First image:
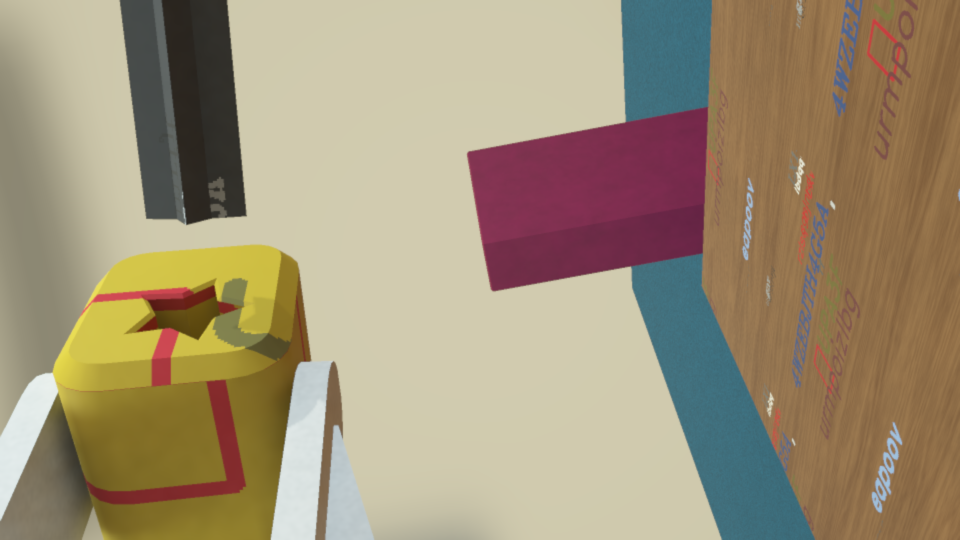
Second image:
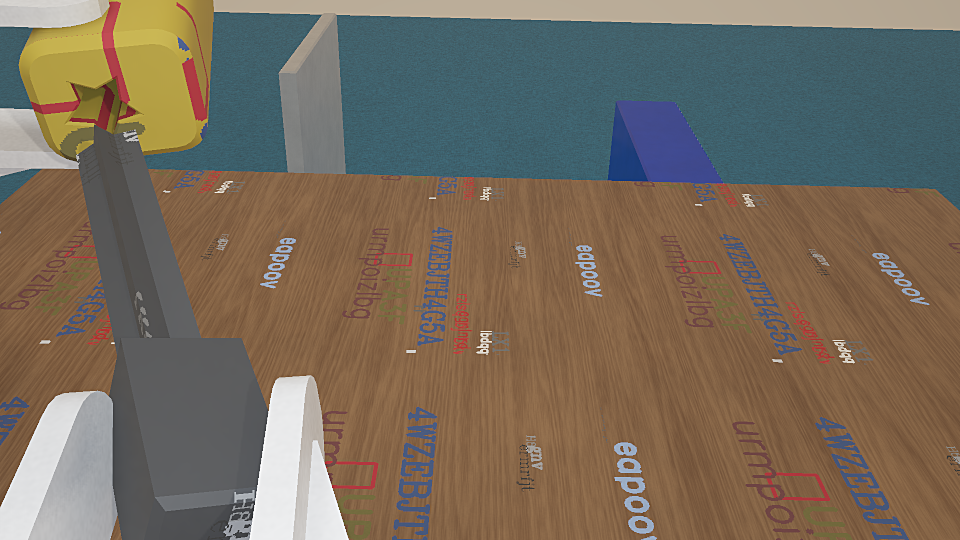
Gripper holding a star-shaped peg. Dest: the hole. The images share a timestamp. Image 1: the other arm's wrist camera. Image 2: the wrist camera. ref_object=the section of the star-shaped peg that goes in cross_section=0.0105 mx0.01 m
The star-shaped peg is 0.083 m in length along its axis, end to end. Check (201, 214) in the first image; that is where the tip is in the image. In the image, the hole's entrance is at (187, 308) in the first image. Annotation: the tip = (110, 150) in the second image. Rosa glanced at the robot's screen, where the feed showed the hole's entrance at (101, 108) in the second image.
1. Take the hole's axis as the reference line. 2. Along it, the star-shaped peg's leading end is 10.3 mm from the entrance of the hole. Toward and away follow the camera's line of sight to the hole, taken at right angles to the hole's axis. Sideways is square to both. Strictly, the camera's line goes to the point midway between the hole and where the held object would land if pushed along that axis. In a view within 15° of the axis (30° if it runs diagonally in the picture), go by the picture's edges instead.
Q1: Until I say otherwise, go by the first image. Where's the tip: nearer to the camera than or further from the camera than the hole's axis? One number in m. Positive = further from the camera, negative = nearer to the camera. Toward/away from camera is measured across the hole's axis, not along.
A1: 0.0013
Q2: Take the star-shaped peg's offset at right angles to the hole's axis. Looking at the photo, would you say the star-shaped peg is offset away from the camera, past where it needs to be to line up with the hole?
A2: Yes
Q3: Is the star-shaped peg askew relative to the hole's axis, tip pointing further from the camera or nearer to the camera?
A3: Nearer
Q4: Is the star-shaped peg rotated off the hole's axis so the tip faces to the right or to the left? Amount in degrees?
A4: Left, 4.7°
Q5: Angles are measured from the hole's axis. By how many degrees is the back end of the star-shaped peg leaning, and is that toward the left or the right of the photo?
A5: 4.7°, toward the right.
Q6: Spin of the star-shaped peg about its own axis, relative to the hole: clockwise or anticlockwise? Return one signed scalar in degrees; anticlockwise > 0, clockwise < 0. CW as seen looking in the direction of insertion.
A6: -23.1
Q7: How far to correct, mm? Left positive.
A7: 3.3 mm
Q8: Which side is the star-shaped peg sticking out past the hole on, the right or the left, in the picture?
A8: right
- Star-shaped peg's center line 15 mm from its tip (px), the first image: (186, 71)
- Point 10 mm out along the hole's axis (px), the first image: (170, 226)
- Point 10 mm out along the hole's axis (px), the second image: (94, 136)
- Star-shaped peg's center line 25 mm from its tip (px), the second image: (132, 231)
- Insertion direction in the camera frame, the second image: [-0.22, -0.60, 0.77]
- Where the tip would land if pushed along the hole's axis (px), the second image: (117, 121)
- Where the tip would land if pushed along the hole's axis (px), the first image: (216, 297)
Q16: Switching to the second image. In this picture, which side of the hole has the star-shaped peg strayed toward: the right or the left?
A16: It has strayed toward the right.
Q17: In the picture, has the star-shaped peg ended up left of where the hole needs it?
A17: No
